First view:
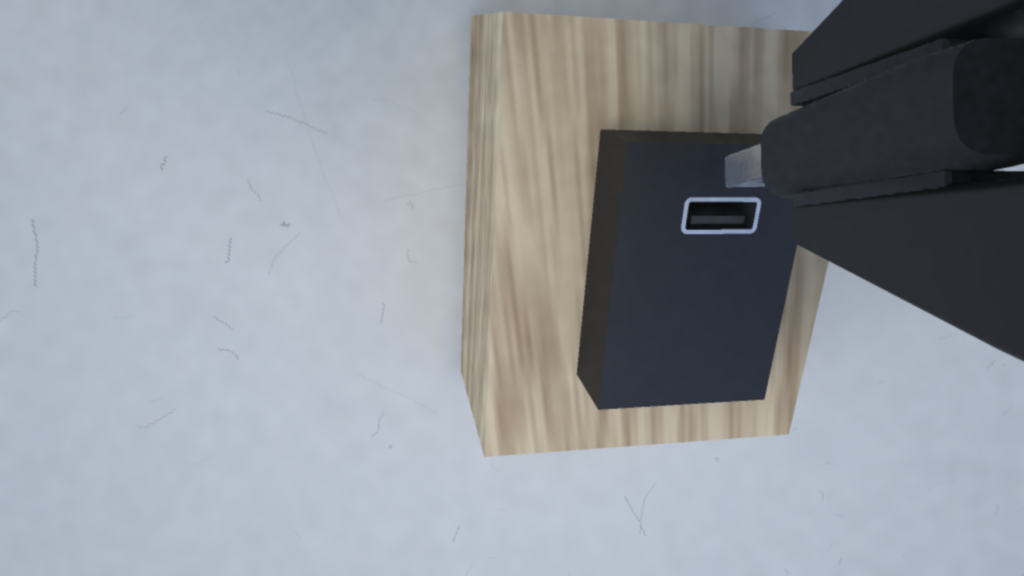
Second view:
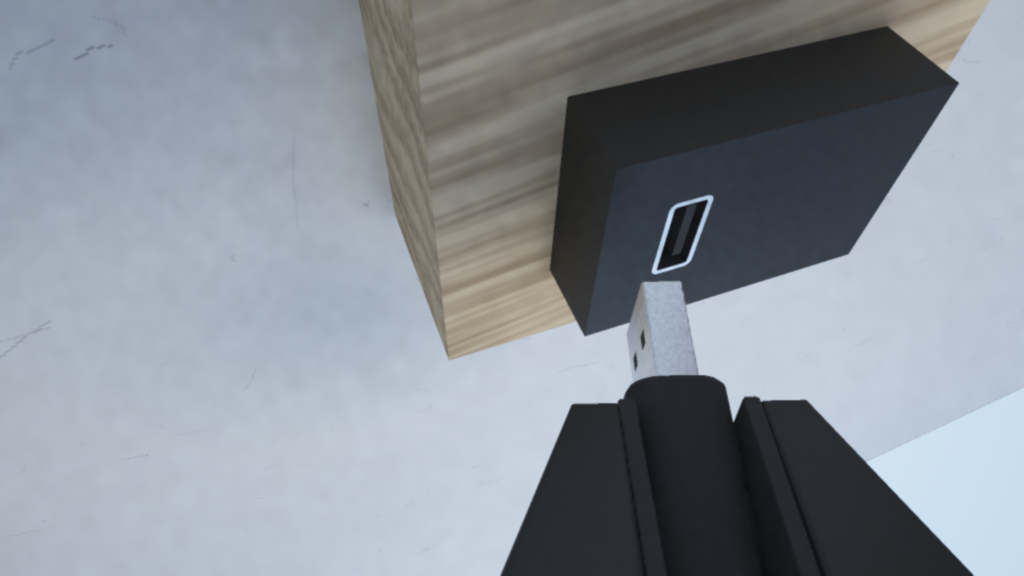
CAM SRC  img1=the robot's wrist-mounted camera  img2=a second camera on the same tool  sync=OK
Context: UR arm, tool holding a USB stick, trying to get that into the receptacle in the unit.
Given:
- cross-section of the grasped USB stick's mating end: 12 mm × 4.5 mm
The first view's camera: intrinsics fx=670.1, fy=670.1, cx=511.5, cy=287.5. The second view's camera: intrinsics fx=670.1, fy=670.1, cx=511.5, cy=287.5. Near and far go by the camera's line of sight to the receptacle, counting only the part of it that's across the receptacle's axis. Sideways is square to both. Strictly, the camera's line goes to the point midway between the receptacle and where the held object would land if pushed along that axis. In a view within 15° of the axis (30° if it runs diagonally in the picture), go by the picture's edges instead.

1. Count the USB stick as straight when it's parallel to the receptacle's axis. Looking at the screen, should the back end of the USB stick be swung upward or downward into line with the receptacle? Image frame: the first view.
downward

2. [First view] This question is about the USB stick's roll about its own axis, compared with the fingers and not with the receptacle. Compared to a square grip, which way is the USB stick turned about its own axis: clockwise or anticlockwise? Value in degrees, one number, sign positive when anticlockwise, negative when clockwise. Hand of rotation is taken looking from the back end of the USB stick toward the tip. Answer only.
0

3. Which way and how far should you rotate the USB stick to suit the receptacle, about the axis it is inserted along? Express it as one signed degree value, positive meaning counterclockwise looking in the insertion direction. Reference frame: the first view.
-2°

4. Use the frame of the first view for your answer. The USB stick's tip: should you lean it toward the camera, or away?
toward

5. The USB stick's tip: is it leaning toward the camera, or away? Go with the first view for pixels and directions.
away
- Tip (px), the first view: (762, 171)
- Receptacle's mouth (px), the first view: (721, 215)
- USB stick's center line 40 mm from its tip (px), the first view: (993, 105)
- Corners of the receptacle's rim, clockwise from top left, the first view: (688, 201), (757, 201), (752, 229), (684, 229)
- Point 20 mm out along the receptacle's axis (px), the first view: (791, 252)
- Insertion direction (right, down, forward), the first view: [-0.20, -0.35, 0.91]
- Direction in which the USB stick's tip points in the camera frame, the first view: [-0.14, -0.03, 0.99]
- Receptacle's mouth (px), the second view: (680, 236)
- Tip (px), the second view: (652, 308)
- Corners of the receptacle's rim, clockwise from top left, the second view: (674, 207), (708, 198), (686, 261), (655, 270)
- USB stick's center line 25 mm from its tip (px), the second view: (686, 524)
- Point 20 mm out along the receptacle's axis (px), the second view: (768, 361)
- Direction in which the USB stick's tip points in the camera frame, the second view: [-0.02, -0.83, 0.55]
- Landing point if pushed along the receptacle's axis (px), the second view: (618, 253)
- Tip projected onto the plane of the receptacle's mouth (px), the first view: (732, 160)
